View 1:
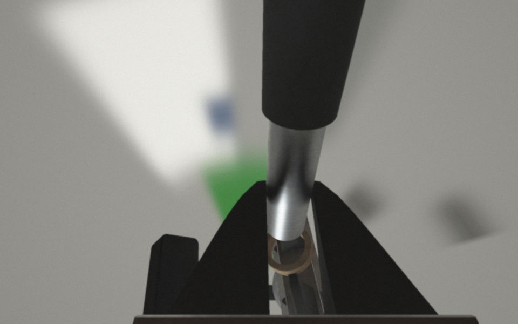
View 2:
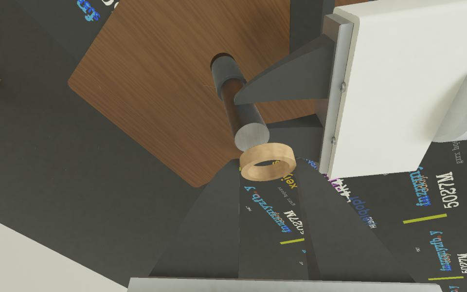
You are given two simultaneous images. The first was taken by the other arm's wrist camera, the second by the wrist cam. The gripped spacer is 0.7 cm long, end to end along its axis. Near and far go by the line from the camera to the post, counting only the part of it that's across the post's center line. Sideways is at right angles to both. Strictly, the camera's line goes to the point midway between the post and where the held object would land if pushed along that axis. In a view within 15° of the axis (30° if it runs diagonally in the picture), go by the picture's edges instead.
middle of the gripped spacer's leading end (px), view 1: (286, 245)
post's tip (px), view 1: (284, 223)
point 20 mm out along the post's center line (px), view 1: (281, 245)
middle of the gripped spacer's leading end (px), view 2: (265, 156)
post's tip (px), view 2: (252, 138)
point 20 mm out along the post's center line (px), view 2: (262, 163)
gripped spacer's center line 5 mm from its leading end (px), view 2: (267, 166)
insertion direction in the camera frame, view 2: [-0.17, -0.60, 0.78]
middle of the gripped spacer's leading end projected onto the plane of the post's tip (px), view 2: (258, 139)
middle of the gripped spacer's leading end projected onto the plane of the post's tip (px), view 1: (288, 229)

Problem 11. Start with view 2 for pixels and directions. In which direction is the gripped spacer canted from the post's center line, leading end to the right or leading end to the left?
right

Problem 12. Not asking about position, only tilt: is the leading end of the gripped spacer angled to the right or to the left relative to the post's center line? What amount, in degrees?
right, 11 degrees

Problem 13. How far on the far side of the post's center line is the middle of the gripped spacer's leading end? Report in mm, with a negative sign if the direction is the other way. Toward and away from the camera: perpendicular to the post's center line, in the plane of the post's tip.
+2.2

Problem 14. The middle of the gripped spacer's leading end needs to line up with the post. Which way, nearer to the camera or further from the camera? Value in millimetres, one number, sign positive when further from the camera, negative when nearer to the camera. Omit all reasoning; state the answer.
-2.2

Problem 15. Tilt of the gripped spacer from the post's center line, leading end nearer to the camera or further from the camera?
nearer

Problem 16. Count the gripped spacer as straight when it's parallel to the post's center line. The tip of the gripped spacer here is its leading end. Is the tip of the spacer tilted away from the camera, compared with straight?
No

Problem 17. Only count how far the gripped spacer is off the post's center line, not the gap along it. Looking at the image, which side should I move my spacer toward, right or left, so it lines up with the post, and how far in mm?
Left, 2.7 mm

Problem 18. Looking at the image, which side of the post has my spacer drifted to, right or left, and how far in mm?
Right, 2.7 mm

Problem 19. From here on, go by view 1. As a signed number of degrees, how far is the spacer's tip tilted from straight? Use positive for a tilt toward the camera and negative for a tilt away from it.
+11°

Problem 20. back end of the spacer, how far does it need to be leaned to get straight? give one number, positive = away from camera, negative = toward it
-11°
